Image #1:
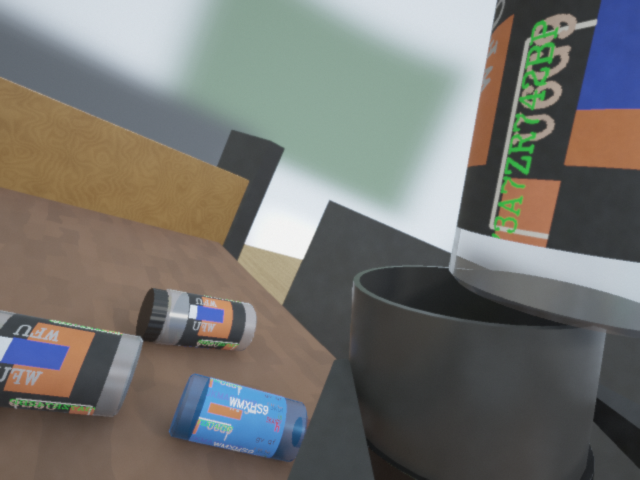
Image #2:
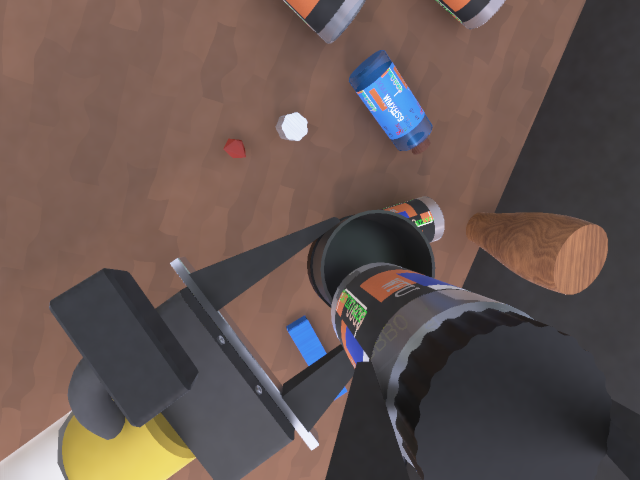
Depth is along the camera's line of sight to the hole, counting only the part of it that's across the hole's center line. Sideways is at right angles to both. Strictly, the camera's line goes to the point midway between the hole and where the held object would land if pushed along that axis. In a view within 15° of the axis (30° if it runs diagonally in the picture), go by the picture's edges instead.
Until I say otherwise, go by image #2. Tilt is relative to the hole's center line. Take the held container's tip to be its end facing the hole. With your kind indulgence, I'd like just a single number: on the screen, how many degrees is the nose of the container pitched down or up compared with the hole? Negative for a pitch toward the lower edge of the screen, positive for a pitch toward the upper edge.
+4.6°
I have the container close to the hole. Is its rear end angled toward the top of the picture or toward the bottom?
Bottom
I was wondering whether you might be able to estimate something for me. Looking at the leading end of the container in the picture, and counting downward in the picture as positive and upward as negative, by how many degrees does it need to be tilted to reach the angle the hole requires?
+4.6°
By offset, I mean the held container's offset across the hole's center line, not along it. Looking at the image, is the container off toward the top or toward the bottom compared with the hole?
It's off toward the bottom of the image.
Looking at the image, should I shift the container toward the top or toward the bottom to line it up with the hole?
Shift it toward the top of the image.
